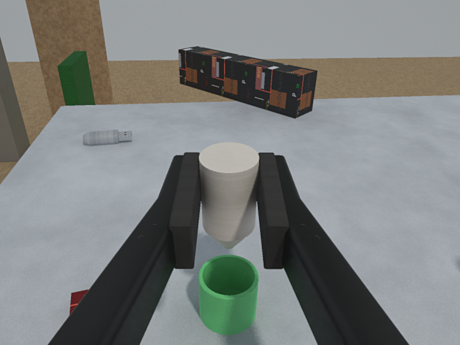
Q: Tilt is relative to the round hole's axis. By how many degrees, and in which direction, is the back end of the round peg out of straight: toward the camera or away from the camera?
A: 4°, toward the camera
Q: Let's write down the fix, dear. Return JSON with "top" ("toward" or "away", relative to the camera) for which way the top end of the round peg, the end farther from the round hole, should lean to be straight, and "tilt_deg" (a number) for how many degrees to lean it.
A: {"top": "away", "tilt_deg": 4}
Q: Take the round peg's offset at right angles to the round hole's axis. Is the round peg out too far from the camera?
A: Yes
